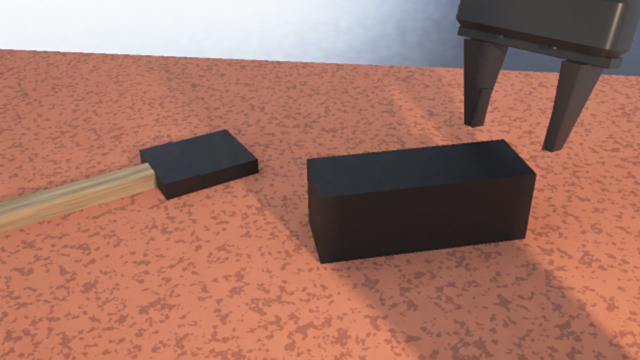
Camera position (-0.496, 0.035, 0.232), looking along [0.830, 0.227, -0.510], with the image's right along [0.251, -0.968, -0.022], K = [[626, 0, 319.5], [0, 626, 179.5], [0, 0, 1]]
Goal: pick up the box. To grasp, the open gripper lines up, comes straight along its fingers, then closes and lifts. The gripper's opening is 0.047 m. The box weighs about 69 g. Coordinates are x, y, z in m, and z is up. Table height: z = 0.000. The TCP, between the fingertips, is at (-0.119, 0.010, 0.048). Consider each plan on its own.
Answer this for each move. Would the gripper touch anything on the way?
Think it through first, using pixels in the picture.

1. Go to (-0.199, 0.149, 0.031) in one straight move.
Path of the gripper's tip: (510, 137) to (266, 201)
Height above the table: 0.048 m to 0.031 m
After 0.018 m, a finger hits the box at (519, 155).
Answer: Yes

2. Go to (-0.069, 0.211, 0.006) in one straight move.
Path of the gripper's tip: (510, 137) to (248, 133)
Height above the table: 0.048 m to 0.006 m
After 0.018 m, a finger hits the box at (512, 148).
Answer: Yes
